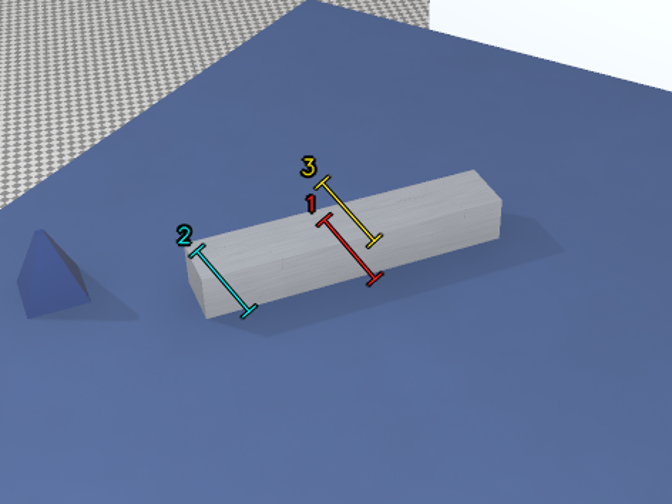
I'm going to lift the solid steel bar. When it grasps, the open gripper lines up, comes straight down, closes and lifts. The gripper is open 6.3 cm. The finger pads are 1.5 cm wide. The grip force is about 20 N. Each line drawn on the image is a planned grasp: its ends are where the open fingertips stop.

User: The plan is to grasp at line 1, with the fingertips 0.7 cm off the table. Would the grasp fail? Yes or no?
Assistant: No
